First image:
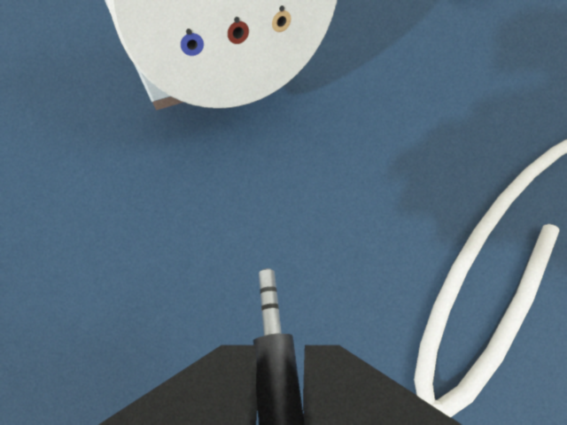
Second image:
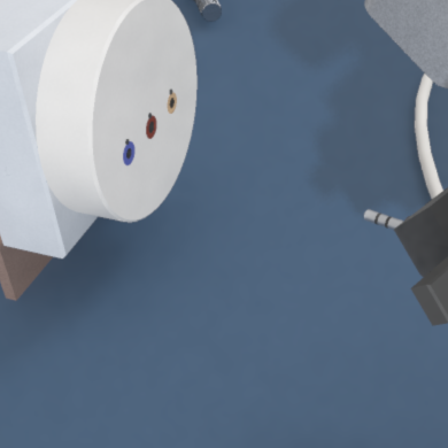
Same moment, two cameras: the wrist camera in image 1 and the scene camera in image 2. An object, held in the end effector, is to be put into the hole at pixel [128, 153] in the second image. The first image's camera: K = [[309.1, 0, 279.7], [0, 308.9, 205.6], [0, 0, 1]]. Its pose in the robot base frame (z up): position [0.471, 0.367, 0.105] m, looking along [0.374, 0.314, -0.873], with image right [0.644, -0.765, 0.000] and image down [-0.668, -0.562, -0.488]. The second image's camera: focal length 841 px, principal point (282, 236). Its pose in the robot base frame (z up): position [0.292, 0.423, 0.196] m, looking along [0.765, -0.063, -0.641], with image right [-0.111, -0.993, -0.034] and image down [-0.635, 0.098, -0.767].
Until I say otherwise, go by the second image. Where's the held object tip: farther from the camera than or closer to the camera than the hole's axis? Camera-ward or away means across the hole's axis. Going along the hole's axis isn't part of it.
Closer

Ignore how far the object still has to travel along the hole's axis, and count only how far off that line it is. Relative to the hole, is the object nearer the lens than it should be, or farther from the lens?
Nearer

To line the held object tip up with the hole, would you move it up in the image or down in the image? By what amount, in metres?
0.0054 m up

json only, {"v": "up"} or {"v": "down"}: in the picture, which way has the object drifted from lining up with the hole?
{"v": "down"}

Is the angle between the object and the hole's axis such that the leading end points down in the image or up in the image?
Up

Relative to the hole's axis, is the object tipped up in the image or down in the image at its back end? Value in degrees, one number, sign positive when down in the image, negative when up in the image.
7

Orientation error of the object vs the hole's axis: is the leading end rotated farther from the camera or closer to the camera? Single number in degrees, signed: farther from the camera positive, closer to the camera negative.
16
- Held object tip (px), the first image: (266, 270)
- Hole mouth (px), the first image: (192, 44)
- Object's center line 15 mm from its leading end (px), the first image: (273, 343)
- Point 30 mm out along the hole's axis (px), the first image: (220, 101)
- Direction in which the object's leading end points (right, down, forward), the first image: [-0.12, -0.83, 0.55]
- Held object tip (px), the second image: (365, 214)
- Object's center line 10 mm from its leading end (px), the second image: (394, 224)
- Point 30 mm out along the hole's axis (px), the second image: (212, 168)
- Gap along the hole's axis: 0.0830 m
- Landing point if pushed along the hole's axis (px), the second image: (118, 168)
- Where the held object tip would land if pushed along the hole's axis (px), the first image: (171, 52)
